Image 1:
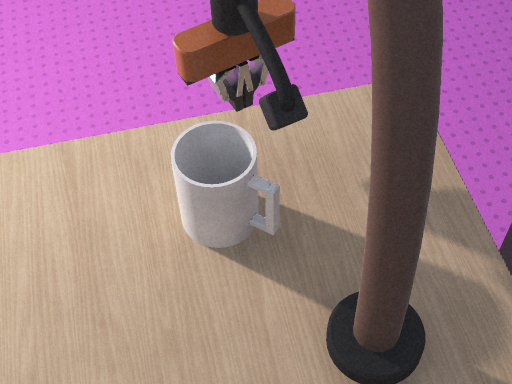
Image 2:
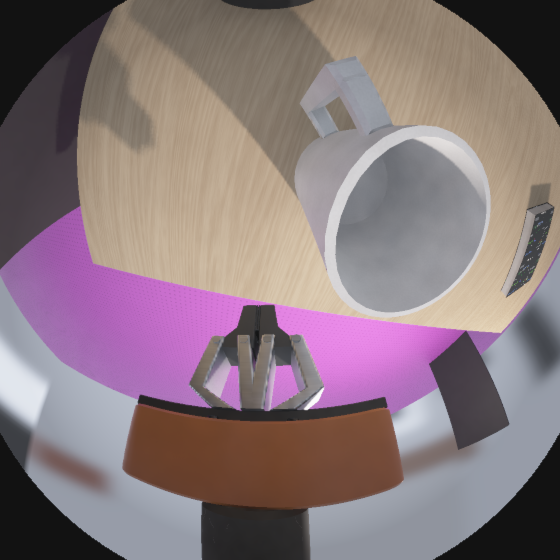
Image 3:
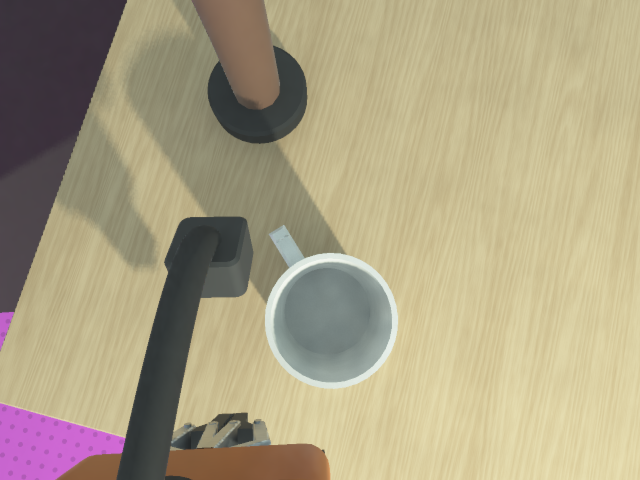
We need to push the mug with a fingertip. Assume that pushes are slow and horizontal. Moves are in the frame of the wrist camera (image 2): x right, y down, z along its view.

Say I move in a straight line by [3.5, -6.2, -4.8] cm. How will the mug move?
It slides, and turns clockwise by about 15° (seen from above).
